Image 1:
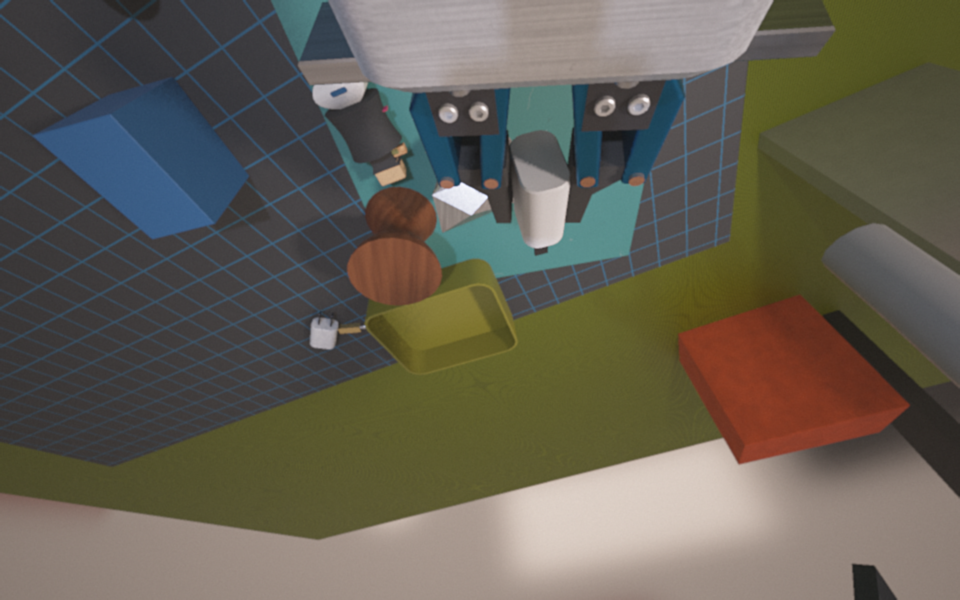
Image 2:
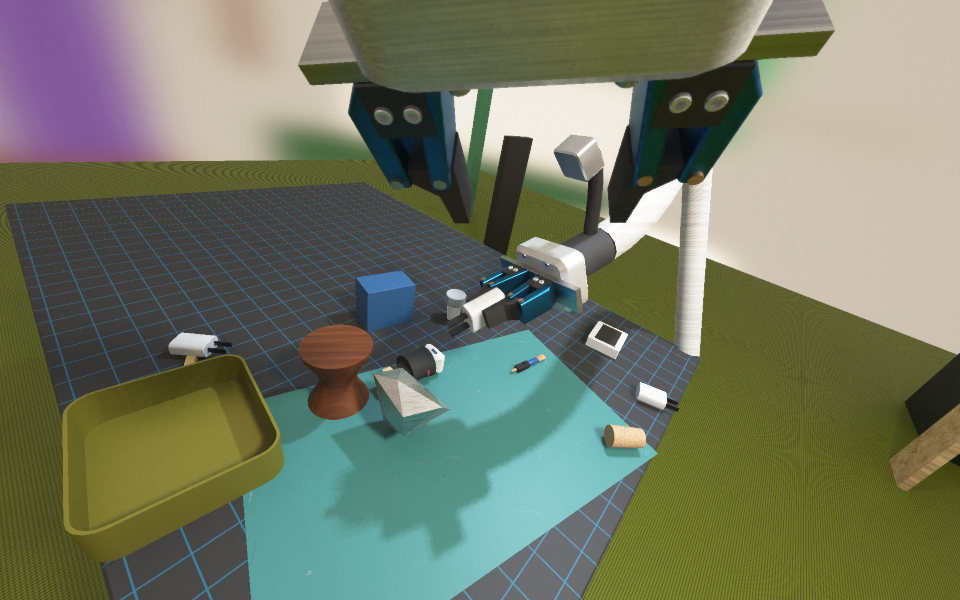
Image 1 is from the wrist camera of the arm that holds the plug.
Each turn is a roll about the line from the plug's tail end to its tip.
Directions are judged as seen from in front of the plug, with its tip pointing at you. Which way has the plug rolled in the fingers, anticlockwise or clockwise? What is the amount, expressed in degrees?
Clockwise, 17°
